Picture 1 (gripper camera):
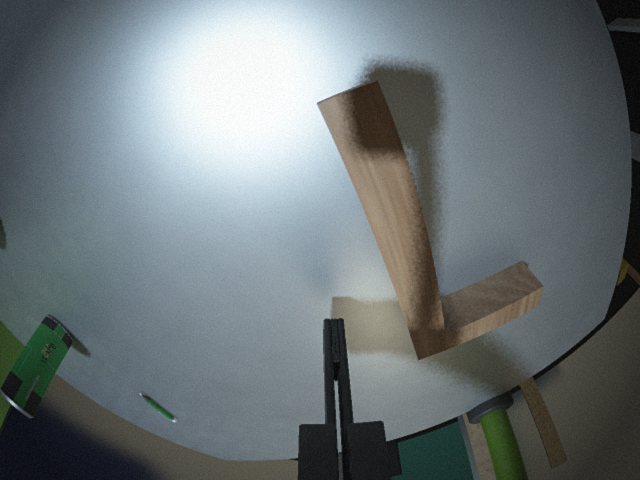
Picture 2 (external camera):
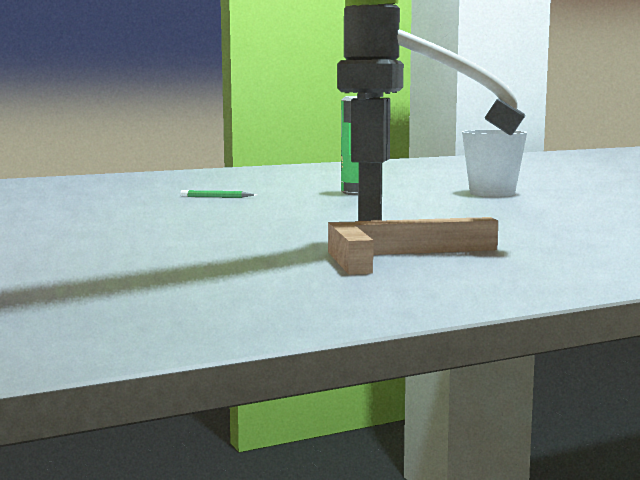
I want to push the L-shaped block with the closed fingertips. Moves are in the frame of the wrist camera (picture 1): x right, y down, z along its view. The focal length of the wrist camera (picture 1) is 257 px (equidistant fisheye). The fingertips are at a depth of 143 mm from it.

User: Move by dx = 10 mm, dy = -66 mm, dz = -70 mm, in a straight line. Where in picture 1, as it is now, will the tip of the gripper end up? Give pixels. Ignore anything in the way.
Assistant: (381, 194)

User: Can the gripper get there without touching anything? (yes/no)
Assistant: yes

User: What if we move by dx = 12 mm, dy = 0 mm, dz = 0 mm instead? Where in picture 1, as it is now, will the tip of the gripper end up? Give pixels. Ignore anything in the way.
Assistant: (354, 330)
